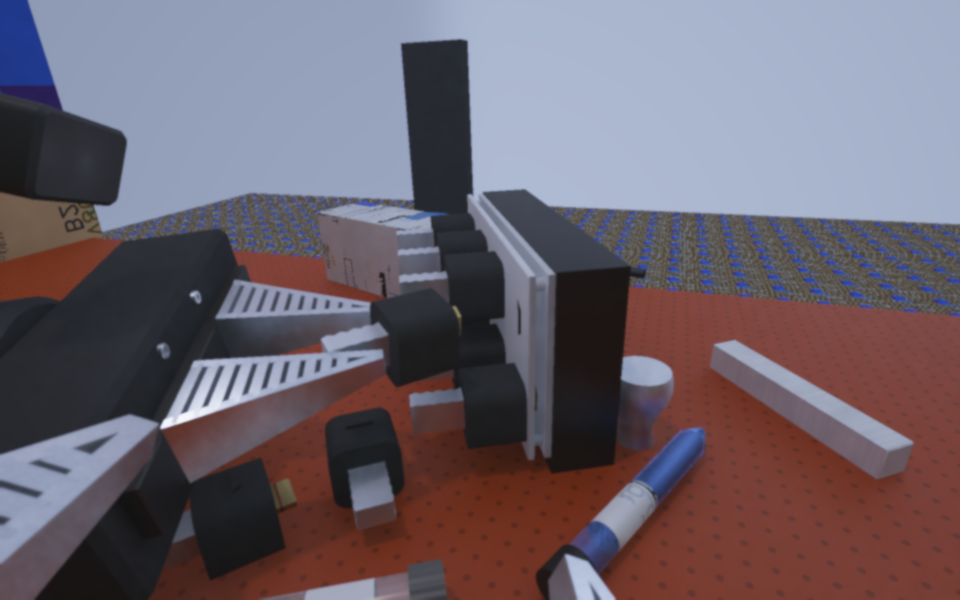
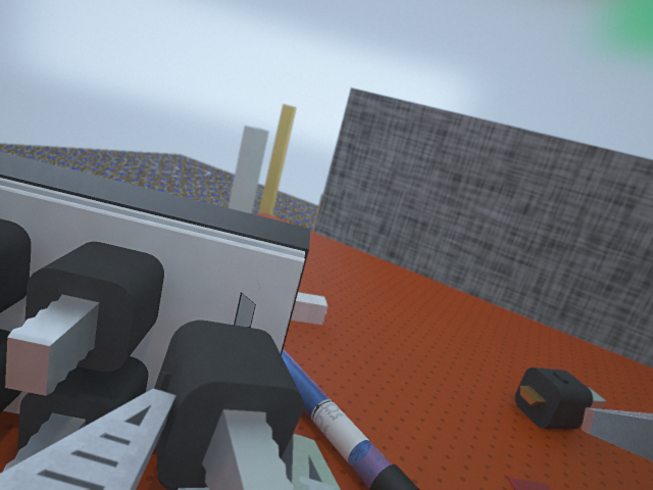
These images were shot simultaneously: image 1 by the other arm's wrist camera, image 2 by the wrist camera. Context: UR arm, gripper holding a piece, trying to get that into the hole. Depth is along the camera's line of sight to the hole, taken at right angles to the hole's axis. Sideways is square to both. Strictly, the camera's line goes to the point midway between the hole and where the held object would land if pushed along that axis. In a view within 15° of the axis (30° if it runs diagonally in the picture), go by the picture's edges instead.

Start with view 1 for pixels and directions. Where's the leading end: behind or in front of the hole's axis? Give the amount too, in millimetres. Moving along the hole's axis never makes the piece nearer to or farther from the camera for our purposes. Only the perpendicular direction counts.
5 mm behind
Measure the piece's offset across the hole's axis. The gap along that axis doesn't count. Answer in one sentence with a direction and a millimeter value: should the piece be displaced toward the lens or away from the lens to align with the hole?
It should be displaced 5 mm toward the lens.
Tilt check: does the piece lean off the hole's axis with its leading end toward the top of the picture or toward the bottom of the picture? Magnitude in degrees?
9.2 degrees up
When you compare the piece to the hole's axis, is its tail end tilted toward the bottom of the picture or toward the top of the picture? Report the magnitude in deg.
9.2 degrees down
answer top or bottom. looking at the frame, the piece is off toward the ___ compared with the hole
top
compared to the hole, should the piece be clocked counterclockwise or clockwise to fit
counterclockwise
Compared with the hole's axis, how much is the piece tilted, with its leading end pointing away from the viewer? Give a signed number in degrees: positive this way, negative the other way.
19.9
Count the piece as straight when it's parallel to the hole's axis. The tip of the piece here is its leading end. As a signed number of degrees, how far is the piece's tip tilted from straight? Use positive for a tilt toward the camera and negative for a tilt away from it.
-19.9°
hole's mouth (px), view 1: (519, 319)
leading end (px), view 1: (458, 323)
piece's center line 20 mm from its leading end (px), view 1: (412, 336)
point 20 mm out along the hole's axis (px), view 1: (469, 324)
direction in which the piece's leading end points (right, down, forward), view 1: [0.85, -0.22, 0.47]
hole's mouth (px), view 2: (244, 315)
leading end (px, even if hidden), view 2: (211, 354)
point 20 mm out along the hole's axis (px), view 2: (233, 346)
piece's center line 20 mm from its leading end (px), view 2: (224, 402)
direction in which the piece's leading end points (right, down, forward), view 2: [-0.38, -0.37, 0.85]
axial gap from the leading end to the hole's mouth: 24 mm
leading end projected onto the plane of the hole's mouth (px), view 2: (228, 315)
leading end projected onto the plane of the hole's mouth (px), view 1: (516, 317)
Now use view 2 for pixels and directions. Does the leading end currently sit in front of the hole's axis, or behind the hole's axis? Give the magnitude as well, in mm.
2 mm behind
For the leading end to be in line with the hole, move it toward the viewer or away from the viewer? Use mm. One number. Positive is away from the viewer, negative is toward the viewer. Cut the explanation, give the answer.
-2
